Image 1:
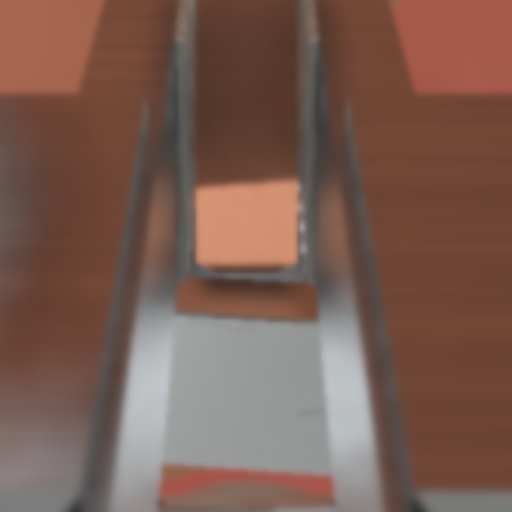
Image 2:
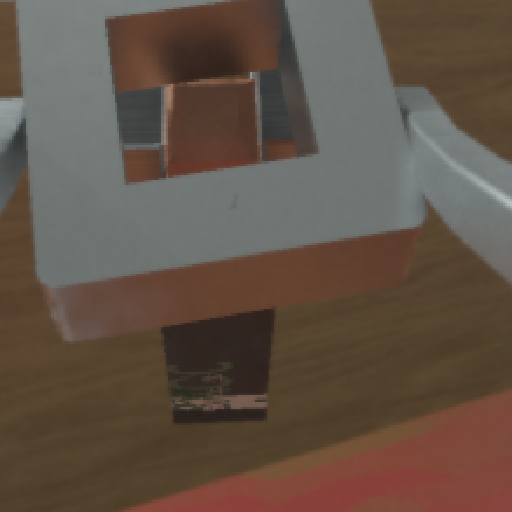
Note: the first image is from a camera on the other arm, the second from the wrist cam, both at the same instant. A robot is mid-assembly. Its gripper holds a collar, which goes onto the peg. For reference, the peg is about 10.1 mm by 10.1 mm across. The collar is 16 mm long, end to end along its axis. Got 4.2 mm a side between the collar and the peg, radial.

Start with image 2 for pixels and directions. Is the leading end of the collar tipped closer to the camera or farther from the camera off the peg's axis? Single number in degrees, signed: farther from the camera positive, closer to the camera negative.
-1

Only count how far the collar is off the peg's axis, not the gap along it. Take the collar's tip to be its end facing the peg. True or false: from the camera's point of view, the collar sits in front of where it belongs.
True

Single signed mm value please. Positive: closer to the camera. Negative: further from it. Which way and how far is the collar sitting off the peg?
5

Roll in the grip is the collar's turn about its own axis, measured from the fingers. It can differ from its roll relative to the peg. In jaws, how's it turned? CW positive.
-8°

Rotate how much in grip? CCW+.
-8°

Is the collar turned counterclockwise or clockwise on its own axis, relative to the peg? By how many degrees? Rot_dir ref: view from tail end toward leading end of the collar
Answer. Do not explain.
Counterclockwise, 8°

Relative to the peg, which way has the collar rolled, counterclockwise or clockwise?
Counterclockwise

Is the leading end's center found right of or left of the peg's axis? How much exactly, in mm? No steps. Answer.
0 mm
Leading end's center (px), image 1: [244, 243]
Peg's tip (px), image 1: [246, 260]
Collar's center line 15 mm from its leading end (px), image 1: [244, 374]
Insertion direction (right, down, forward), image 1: [0.00, -0.98, -0.19]
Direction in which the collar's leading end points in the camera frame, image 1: [0.00, -0.98, -0.18]
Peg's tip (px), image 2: [211, 112]
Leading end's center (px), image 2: [210, 154]
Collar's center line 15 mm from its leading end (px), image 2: [208, 87]
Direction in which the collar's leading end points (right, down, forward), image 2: [-0.03, 0.58, 0.81]
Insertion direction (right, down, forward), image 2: [-0.03, 0.57, 0.82]
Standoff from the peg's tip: 0 mm
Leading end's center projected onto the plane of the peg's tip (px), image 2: [210, 155]
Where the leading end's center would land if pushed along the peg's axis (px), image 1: [244, 240]

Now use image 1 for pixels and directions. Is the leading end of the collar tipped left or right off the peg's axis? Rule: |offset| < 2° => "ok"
ok
